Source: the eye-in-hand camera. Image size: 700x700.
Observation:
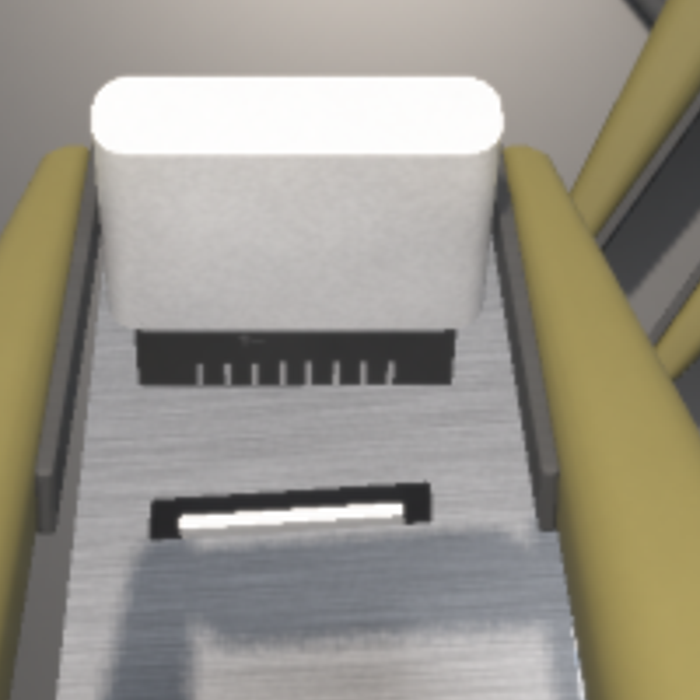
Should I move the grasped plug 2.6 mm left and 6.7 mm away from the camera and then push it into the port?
Not yet. Tilt the grasped plug's rear end 5 degrees left and 8 degrees away from the camera, pivoting on its leading end. Then make that move, and slide it straight in.
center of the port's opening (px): (290, 510)
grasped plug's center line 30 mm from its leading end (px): (297, 160)
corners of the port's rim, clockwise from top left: (151, 499), (430, 481), (433, 522), (147, 540)
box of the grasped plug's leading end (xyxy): [138, 343, 452, 387]
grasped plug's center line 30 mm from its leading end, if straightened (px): (260, 126)
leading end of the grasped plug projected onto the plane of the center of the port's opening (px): (324, 564)
